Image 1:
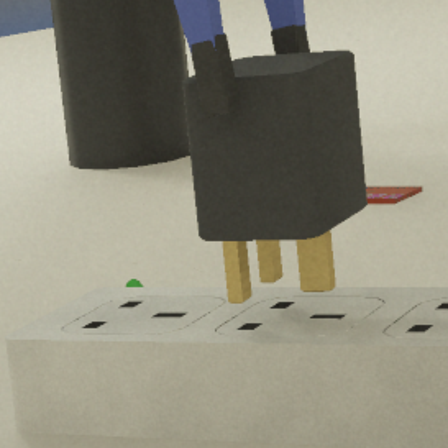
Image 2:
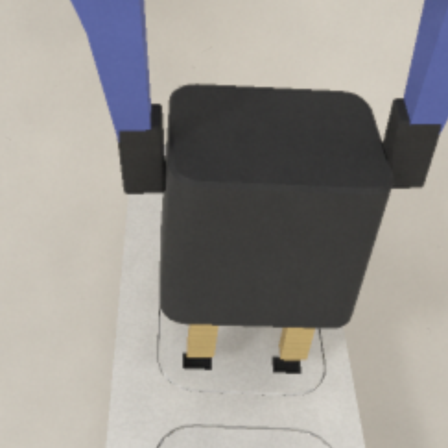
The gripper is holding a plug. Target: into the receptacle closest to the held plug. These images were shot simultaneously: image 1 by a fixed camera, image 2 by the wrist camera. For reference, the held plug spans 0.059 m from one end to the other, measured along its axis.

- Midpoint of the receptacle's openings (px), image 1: (300, 316)
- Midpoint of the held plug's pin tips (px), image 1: (290, 290)
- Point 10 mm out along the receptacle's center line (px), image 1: (296, 278)
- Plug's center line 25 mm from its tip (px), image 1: (281, 195)
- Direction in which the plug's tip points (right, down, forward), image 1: [0.13, 0.97, 0.19]
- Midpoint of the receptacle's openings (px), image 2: (240, 331)
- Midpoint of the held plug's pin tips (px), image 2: (243, 320)
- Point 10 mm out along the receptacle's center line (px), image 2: (244, 306)
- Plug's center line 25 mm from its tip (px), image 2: (256, 250)
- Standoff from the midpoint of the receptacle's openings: 6.8 mm
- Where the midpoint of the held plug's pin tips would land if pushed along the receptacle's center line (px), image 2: (240, 338)
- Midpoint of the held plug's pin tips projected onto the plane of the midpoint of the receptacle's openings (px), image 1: (293, 316)

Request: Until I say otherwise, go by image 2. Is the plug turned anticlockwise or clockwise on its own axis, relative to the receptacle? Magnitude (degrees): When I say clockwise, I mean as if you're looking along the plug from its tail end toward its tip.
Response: Anticlockwise, 1 deg

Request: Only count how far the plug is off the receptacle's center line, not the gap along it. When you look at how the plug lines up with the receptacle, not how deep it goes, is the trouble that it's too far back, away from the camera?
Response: No

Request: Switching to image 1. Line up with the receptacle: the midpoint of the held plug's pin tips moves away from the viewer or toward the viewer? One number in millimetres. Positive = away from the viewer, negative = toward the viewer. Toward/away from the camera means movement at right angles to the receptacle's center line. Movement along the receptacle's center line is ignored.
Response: -0.8

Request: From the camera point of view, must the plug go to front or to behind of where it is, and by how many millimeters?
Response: To front, 0.8 mm
